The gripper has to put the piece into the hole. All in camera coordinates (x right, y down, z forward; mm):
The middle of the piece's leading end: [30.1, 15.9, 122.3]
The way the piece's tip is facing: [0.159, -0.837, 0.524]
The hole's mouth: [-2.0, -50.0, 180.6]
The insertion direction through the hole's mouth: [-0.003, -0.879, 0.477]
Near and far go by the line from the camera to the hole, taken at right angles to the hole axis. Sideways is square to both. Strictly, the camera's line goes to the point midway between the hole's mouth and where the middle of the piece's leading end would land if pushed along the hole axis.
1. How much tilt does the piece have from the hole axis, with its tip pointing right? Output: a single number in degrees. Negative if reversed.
9

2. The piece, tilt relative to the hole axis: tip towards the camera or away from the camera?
away

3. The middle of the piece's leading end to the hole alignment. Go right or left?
left

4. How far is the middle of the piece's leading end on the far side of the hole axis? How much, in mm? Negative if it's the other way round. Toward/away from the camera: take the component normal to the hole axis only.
-16.1
